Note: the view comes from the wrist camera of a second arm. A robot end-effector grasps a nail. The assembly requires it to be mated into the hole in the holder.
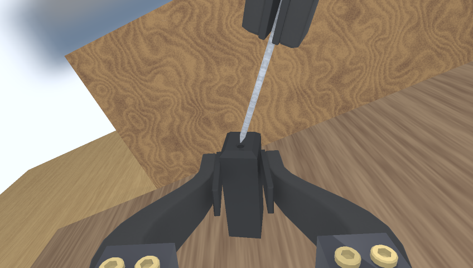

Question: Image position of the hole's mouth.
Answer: (240, 145)
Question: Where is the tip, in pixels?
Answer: (240, 142)
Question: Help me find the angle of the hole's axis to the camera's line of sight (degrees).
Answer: 57.0
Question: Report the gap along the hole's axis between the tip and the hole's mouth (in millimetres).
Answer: 1.5
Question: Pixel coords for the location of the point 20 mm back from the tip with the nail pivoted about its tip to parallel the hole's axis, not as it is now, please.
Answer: (237, 102)
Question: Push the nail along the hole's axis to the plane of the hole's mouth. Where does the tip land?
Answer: (240, 145)
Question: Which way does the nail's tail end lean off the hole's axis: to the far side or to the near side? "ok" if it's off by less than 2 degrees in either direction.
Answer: Near side
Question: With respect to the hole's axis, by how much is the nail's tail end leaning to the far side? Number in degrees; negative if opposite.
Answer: -7.8
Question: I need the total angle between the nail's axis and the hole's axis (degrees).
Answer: 18.6
